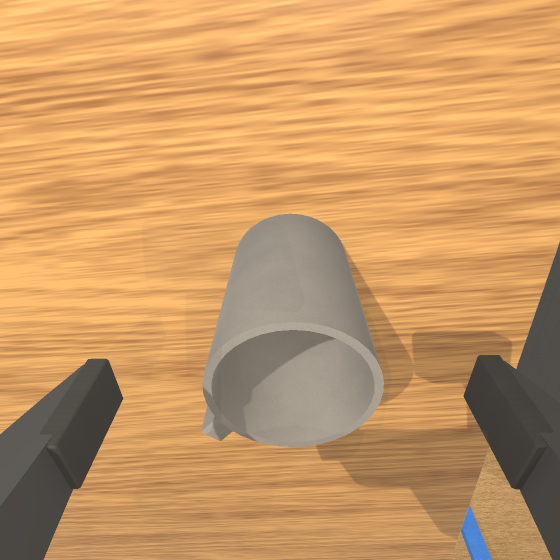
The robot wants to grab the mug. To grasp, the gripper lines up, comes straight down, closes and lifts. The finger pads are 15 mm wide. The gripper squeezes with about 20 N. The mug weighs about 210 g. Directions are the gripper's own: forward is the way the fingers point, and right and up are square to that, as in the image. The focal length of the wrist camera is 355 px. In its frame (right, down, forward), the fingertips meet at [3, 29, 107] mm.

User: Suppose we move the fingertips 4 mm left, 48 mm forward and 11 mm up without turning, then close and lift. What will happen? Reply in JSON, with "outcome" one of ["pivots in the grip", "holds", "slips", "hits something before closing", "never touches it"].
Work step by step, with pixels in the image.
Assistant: Open fingertips: [147, 269] and [411, 264]
Their height above the table: 73 mm
Way in: clear.
The fingers overlap it by 28 mm from their tips.
They meet a corner or a slope.
That's too steep for friction to hold.
Answer: {"outcome": "slips"}

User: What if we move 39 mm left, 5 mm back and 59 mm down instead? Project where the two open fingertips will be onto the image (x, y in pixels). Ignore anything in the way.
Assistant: [52, 497] and [329, 498]

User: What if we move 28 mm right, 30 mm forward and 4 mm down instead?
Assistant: [224, 325] and [507, 322]

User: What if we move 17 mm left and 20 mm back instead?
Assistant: [20, 438] and [434, 436]

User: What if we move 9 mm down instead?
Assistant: [124, 397] and [462, 395]

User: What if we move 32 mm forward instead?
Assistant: [151, 314] and [431, 311]

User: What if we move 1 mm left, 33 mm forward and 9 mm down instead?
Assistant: [153, 333] and [422, 329]
